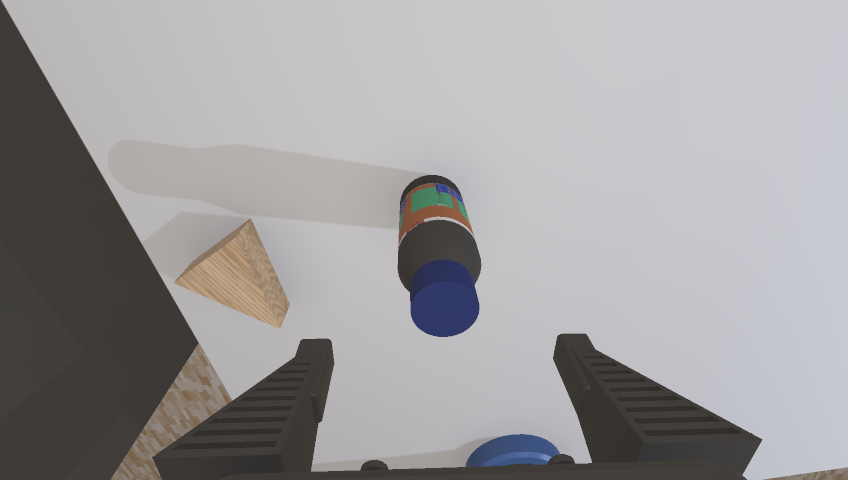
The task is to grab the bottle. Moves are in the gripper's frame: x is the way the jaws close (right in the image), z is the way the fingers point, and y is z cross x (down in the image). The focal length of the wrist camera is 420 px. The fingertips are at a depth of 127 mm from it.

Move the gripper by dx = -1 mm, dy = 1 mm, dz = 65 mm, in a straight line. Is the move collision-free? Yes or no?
Yes

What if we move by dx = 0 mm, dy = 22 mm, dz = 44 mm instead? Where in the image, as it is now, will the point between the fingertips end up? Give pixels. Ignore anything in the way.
(435, 316)

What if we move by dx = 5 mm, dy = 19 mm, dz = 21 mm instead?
(451, 350)

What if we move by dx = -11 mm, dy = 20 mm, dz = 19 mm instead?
(408, 356)
